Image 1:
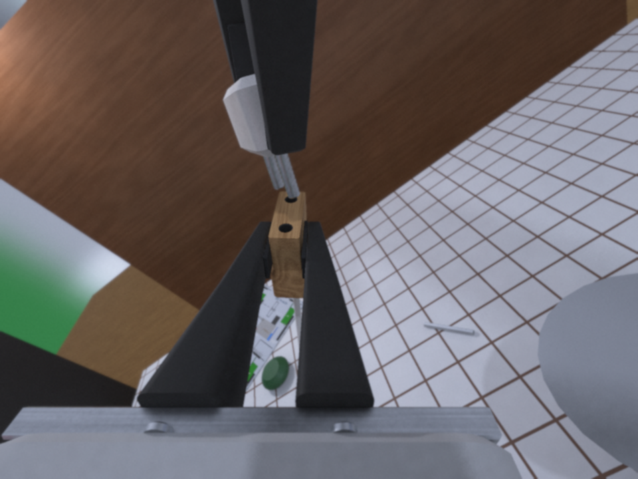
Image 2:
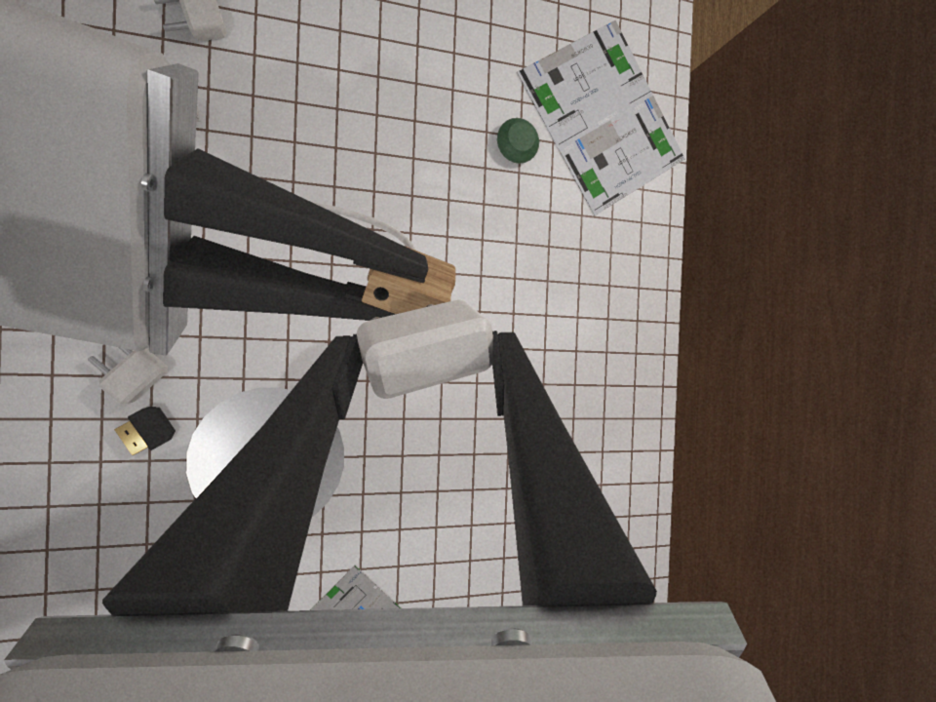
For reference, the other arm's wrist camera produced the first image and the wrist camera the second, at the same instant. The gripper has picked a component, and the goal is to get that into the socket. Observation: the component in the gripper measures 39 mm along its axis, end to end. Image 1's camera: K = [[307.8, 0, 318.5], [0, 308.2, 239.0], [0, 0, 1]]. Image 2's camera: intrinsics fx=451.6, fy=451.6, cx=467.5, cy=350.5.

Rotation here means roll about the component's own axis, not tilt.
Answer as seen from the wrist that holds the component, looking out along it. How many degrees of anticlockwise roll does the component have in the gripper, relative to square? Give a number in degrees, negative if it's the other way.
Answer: 6
